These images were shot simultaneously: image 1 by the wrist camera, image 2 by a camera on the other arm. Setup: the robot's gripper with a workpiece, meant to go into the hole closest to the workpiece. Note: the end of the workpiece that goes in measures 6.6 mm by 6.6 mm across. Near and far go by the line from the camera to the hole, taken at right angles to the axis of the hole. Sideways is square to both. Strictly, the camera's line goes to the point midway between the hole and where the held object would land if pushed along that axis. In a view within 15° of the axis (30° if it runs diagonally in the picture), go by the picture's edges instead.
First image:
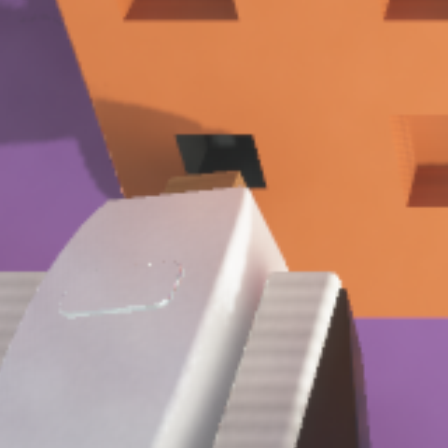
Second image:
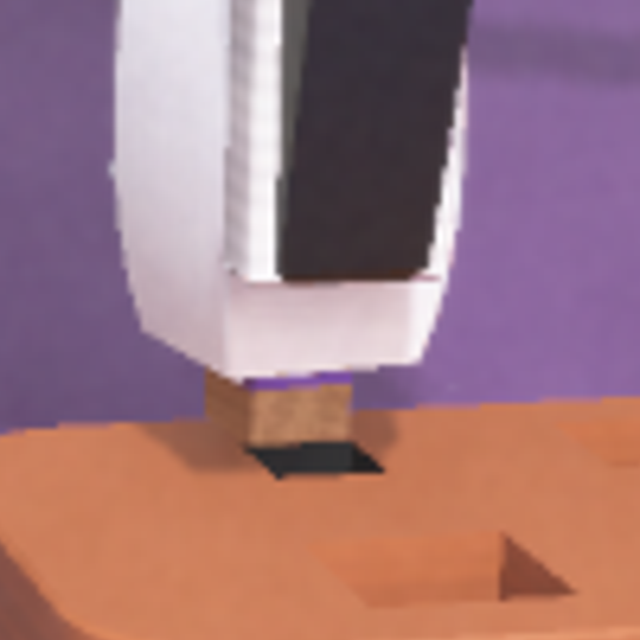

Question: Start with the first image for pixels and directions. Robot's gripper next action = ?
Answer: Twist the workpiece 8 deg clockwise, as seen from its tail end. Move the workpiece 0.7 mm left and 2.3 mm towards the camera. Then push it straight in.

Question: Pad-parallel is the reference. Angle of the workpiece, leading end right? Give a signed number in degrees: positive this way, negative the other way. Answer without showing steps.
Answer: 0
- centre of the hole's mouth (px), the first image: x=221, y=162
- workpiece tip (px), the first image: x=217, y=197
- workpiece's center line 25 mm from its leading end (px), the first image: x=128, y=434
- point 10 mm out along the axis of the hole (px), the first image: x=189, y=246
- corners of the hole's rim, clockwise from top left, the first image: x=174, y=135, x=253, y=135, x=267, y=189, x=191, y=189
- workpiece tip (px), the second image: x=276, y=428
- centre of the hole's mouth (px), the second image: x=314, y=459
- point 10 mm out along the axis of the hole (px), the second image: x=320, y=302
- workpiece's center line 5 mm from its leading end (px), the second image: x=278, y=350
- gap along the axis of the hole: 2.0 mm
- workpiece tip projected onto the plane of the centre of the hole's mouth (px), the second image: x=274, y=459
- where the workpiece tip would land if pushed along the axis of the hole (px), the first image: x=223, y=180
